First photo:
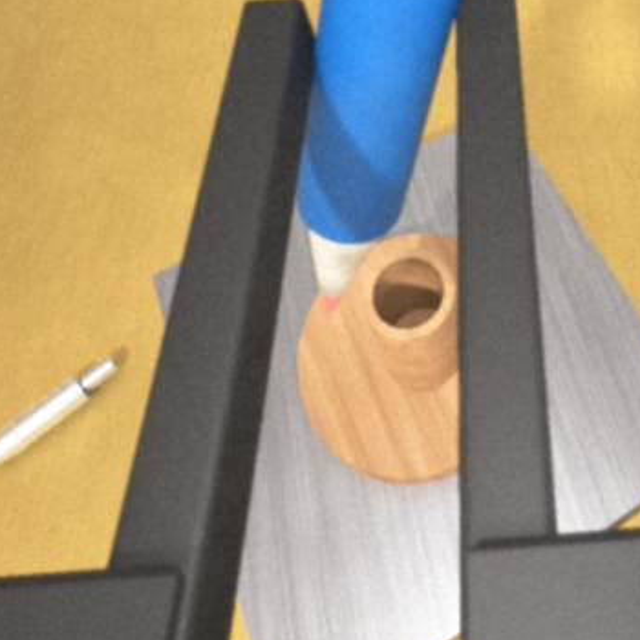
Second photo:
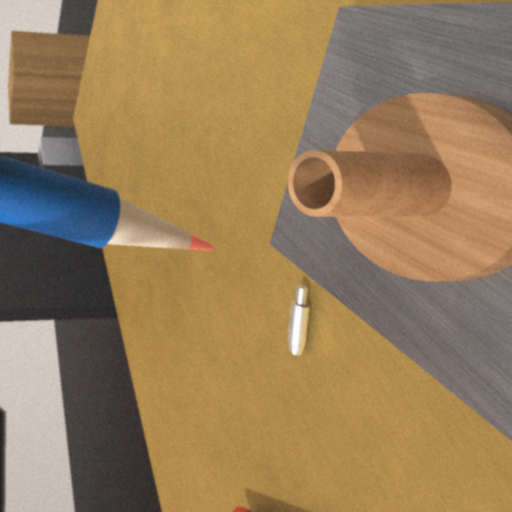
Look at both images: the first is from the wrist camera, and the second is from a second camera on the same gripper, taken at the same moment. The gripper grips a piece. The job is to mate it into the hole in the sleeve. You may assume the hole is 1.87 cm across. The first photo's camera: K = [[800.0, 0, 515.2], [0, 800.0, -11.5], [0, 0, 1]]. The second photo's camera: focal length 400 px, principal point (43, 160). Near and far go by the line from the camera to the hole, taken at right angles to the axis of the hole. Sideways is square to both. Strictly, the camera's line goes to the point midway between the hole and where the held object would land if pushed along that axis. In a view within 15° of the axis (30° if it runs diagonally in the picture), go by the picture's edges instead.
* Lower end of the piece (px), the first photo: (328, 309)
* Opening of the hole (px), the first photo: (408, 292)
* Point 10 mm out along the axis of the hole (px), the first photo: (403, 276)
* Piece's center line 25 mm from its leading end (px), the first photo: (342, 242)
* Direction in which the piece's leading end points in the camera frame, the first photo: [-0.24, 0.74, 0.63]
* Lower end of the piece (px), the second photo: (211, 247)
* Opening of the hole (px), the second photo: (312, 183)
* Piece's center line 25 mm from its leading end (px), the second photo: (145, 229)
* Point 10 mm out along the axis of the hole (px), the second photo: (287, 182)
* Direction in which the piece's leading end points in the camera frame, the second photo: [0.93, 0.28, 0.25]
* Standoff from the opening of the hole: 41.9 mm
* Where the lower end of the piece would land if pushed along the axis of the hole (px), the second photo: (324, 246)
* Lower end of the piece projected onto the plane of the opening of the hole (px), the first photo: (360, 374)
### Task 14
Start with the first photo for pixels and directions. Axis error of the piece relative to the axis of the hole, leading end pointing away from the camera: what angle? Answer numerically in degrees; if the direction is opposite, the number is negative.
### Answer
0
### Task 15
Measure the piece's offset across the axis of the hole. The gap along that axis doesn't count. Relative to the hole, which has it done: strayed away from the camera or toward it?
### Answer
toward
